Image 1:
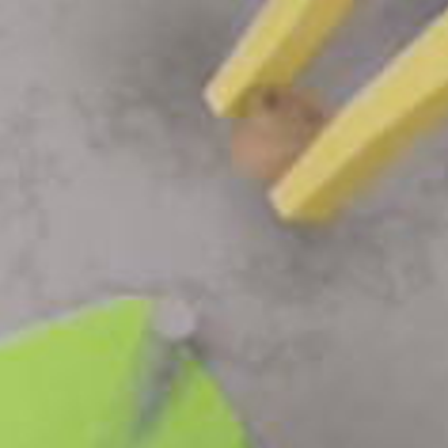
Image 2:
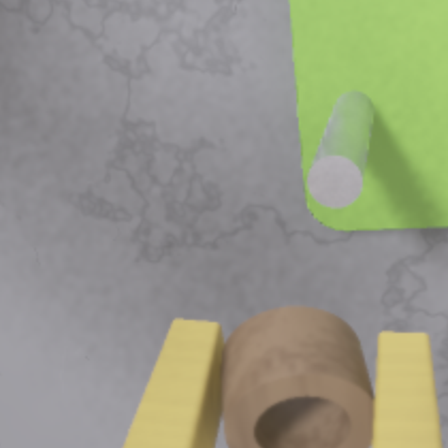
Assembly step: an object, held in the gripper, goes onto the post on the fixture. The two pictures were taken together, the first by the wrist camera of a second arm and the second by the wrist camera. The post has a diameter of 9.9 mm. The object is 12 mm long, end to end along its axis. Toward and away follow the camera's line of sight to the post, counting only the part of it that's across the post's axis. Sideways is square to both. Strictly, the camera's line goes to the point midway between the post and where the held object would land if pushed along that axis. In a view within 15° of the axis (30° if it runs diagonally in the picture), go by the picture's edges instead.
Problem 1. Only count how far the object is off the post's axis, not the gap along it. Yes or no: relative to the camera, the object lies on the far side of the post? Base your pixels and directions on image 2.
Yes
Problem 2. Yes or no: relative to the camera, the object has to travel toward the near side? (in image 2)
Yes
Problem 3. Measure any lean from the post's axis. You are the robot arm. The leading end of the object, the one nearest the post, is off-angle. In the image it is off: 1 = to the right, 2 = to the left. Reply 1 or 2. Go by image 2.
2
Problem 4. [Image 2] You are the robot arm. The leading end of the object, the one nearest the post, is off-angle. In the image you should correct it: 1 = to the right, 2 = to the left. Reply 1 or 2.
1
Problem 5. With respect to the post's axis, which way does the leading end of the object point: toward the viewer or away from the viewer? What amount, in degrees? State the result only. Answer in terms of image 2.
Toward, 8°
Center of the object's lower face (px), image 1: (270, 161)
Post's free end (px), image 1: (171, 317)
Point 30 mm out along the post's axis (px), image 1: (208, 231)
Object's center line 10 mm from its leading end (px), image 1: (288, 117)
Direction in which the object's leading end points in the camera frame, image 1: [-0.20, 0.84, 0.51]
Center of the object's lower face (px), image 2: (291, 359)
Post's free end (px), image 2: (335, 182)
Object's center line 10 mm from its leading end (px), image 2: (300, 416)
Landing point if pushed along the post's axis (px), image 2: (328, 215)
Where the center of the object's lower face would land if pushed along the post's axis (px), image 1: (201, 314)
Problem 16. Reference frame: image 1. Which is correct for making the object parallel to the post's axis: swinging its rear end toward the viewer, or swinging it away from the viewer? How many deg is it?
Toward, 17°
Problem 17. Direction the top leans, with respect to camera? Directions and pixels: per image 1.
Away from the camera.
